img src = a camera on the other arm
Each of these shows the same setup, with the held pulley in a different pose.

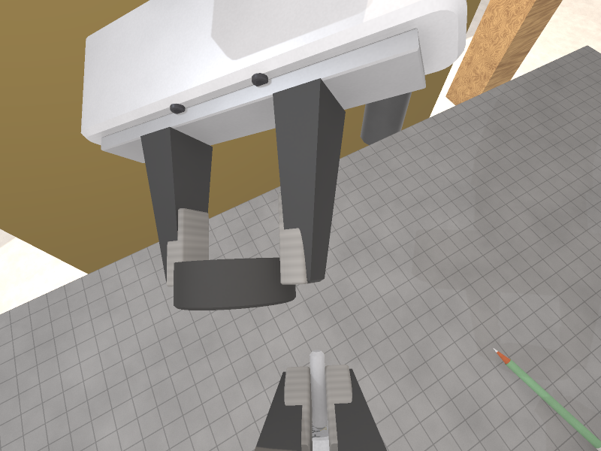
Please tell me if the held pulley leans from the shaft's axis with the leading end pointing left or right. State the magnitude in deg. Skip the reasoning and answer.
right, 0.2°

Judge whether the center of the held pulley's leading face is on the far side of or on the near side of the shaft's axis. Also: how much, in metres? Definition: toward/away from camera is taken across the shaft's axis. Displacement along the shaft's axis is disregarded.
near side, 0.003 m

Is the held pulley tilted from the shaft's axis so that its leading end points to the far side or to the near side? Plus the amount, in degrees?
near side, 0.1°

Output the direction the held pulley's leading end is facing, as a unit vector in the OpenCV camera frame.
[0.05, 0.99, -0.13]

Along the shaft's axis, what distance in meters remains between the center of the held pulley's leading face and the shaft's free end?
0.018 m

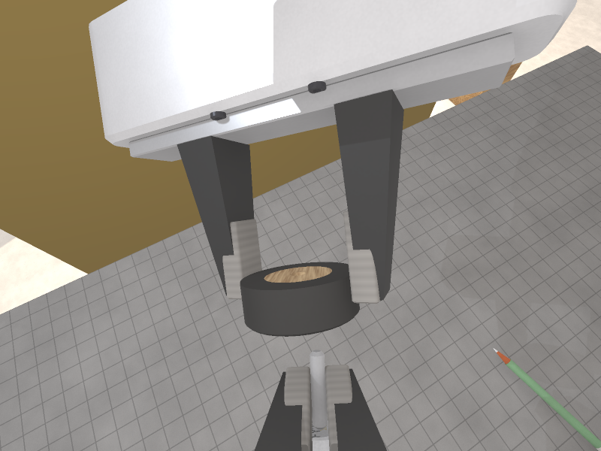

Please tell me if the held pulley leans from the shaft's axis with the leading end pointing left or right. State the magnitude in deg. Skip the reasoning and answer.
right, 3.8°

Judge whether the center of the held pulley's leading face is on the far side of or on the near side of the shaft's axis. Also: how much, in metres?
near side, 0.002 m

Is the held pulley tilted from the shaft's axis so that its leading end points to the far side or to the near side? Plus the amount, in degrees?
far side, 10.8°

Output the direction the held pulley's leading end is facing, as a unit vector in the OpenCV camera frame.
[0.11, 0.99, 0.06]

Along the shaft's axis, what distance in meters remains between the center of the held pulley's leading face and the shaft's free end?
0.013 m

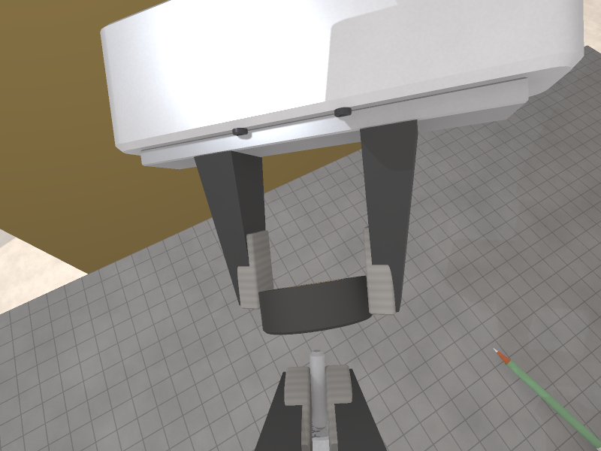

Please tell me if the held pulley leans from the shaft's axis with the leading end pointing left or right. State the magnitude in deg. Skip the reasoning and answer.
right, 6.2°

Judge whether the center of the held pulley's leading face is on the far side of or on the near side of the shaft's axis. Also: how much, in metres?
far side, 0.002 m

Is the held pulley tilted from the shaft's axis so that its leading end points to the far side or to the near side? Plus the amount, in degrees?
near side, 2.6°

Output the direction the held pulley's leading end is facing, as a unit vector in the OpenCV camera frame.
[0.15, 0.97, -0.17]

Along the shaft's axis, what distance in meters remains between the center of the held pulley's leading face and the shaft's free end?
0.009 m

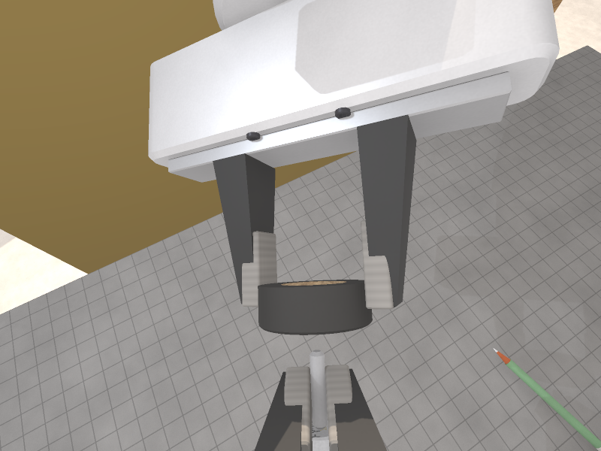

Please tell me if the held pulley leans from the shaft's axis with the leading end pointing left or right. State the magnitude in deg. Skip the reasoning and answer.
0.0°

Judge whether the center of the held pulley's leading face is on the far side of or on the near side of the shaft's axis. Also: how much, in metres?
0.000 m

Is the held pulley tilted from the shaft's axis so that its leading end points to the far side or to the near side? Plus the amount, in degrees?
0.0°

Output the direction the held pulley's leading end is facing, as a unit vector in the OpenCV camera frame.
[0.04, 0.99, -0.13]

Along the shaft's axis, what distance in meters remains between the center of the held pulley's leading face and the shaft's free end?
0.009 m
